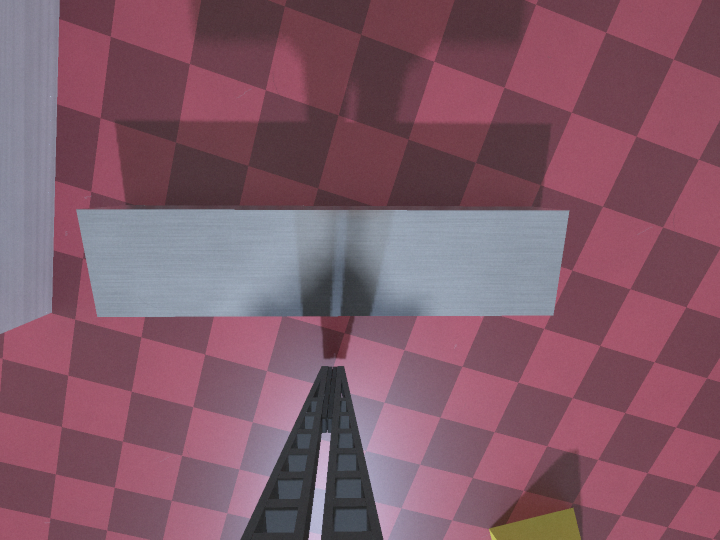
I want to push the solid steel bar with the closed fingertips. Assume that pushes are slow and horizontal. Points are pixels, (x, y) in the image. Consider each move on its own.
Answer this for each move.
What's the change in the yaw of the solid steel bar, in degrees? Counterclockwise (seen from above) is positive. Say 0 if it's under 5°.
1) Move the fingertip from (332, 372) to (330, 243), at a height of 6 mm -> 0
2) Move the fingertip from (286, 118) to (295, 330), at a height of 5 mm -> 34
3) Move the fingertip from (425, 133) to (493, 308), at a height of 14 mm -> -24
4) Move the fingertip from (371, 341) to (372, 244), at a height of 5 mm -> 16
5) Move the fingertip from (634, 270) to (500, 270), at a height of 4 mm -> 0
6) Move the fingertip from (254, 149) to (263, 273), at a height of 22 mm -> 16
